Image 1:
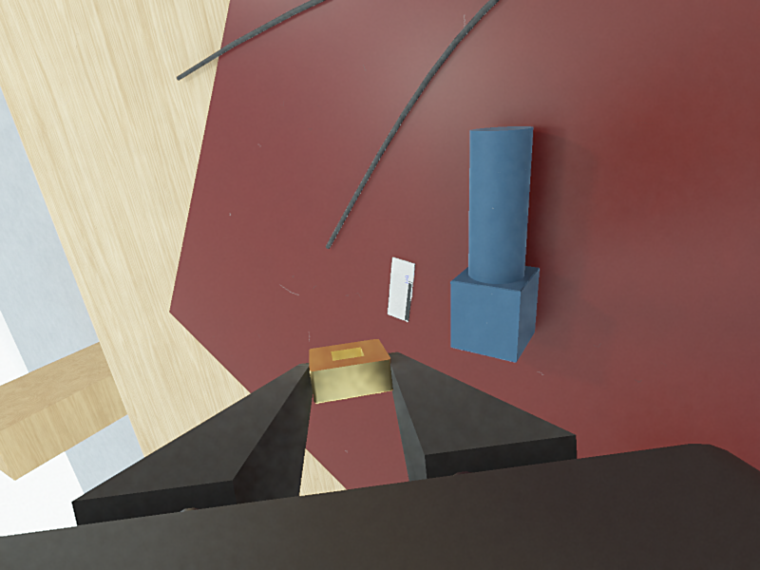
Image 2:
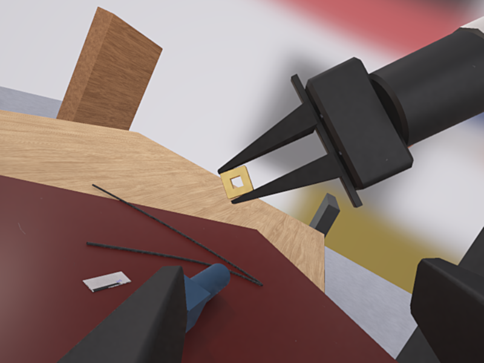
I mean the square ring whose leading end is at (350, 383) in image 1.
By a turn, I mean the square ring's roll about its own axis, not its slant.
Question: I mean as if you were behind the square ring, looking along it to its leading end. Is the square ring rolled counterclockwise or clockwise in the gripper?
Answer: Counterclockwise

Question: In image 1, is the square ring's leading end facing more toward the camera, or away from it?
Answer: Away

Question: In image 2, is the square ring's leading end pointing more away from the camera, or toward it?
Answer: Toward

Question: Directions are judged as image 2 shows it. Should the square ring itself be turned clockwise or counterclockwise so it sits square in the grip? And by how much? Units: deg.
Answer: Counterclockwise, 6°
